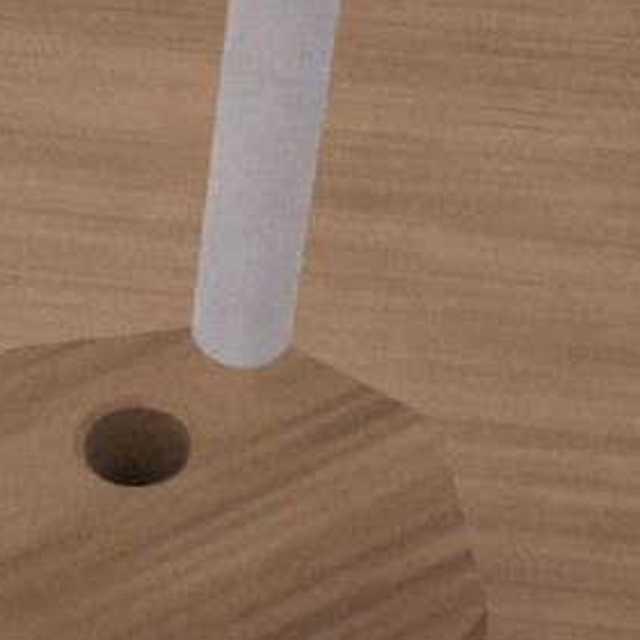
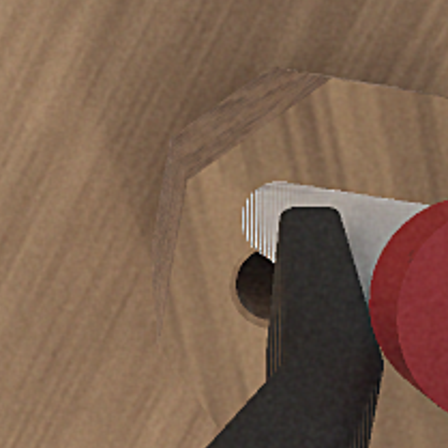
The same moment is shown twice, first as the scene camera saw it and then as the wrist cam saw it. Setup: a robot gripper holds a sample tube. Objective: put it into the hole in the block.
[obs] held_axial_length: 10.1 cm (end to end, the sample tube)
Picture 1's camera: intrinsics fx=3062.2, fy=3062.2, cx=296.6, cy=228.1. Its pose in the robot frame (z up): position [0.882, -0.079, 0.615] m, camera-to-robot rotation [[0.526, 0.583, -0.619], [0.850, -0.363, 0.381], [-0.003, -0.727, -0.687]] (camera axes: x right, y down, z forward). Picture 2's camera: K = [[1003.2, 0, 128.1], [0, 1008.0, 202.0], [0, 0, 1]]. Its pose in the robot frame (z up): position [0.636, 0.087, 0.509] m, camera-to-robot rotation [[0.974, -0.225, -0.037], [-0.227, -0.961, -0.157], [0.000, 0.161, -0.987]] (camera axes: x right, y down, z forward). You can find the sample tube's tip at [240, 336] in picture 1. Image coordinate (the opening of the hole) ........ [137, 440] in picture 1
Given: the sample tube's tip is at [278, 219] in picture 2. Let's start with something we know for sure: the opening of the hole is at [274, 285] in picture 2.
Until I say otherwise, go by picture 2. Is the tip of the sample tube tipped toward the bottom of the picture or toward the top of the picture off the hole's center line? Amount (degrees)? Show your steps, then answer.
Tip at [278, 219]
50 mm back along its center line: [342, 246]
If it were straight, that would be at [342, 297]
The difference has a component of 50.2 px toward the top of the picture
At about 8.58 px/mm, that's 50.2 / 8.58 = 5.9 mm
Its tail end leans asin(5.9 / 50) = 7° that way, so its tip points toward the bottom of the picture
=> 7° down

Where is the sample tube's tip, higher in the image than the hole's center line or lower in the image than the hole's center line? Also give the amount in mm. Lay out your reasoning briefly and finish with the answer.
Tip at [278, 219], hole at [274, 285]
Gap along the axis ≈ 12.3 mm
Pushed straight in, it lands at [267, 206]
Its miss has a component of 78.8 px toward the top of the picture
Scale that way ≈ 5.56 px/mm
Offset = 78.8 / 5.56 = 14.2 mm
=> 14.2 mm higher
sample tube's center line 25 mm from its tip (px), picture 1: [260, 182]
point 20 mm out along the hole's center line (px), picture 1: [130, 326]
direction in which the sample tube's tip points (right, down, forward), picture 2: [0.00, -0.04, 1.00]
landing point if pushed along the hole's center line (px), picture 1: [242, 405]

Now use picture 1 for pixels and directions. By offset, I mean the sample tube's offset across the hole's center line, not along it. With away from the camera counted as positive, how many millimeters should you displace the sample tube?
-5.2 mm

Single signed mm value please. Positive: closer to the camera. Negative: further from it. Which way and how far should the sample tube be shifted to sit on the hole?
5.2

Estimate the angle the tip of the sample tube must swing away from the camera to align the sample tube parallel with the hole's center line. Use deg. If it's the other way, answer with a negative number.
2

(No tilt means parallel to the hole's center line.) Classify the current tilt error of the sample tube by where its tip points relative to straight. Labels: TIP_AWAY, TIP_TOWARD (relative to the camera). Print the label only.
TIP_TOWARD
